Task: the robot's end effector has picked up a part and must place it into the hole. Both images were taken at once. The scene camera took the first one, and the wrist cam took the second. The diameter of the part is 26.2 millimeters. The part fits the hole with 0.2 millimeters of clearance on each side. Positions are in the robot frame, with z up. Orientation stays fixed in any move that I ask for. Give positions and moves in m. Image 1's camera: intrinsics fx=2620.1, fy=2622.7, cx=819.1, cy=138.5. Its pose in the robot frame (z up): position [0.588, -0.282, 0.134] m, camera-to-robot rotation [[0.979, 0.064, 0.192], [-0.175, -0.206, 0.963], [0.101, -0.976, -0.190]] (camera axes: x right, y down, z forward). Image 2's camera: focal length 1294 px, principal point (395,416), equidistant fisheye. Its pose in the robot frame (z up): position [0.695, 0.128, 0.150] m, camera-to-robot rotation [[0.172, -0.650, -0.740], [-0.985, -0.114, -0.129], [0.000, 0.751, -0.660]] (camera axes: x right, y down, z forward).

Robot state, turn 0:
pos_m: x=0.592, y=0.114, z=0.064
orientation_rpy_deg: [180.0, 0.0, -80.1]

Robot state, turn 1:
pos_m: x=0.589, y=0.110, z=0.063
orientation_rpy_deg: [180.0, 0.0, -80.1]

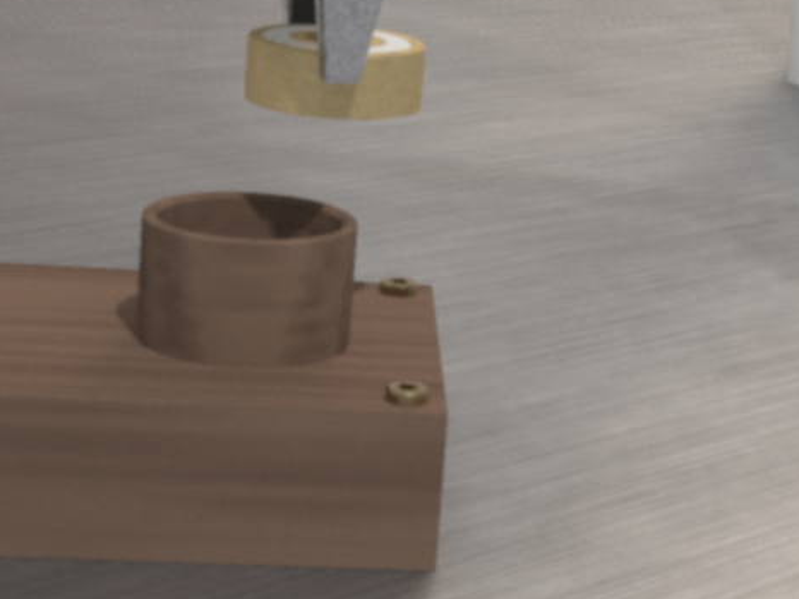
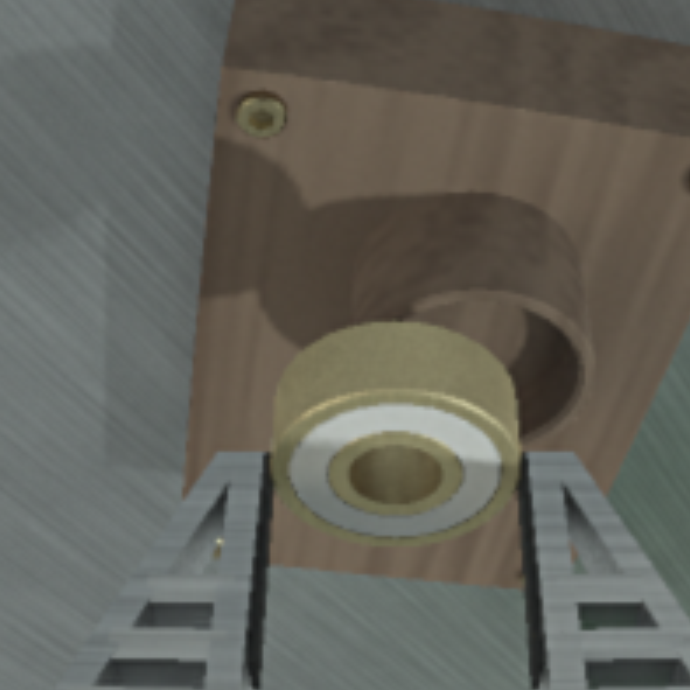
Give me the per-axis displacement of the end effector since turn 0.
x=-0.003, y=-0.004, z=-0.001

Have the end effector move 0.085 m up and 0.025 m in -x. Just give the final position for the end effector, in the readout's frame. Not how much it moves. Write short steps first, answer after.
Now at x=0.589, y=0.110, z=0.063
Move by x=-0.025, y=0.000, z=0.085
x: 0.589 - 0.025 = 0.564
y: 0.110 + 0.000 = 0.110
z: 0.063 + 0.085 = 0.148
Final answer: x=0.564, y=0.110, z=0.148
